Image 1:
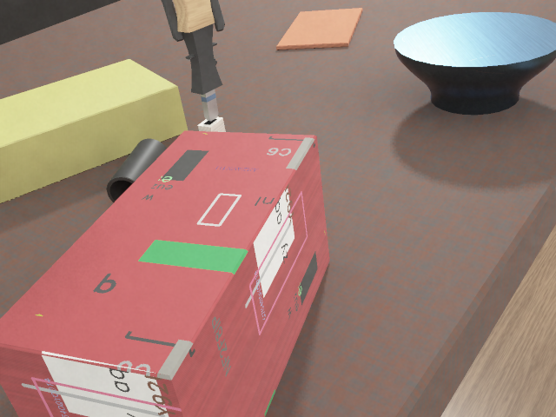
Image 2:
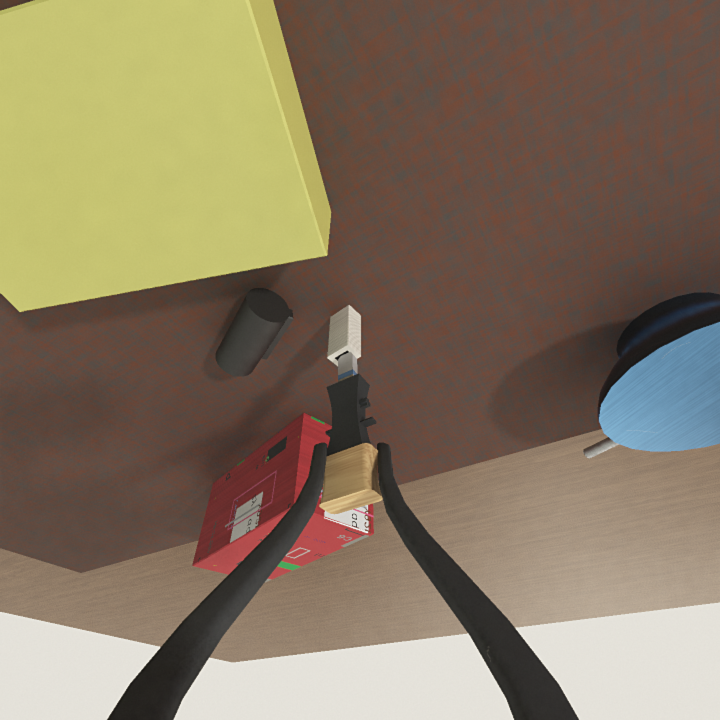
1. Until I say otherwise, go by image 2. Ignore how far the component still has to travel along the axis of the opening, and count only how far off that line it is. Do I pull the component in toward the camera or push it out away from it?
Push it out away from the camera, 1.3 mm.

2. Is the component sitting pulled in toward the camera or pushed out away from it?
Pulled in toward the camera, 1.3 mm.

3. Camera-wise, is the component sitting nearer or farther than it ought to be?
nearer

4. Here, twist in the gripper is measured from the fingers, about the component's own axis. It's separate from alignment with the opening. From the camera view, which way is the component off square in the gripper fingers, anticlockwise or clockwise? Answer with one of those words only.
anticlockwise

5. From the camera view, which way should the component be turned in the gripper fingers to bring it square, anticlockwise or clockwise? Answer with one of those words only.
clockwise

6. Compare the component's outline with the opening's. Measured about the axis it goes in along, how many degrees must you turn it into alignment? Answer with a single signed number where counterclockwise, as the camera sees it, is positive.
+8.8 degrees

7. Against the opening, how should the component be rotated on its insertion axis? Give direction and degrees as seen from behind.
Anticlockwise 8.8°

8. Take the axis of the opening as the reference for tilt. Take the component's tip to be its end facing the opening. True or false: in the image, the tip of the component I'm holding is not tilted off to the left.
False

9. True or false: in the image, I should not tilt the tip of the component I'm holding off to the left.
True

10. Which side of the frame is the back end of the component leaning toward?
Right

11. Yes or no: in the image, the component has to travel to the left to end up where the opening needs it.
Yes

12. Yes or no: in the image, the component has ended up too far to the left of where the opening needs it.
No

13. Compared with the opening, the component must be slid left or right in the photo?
Left
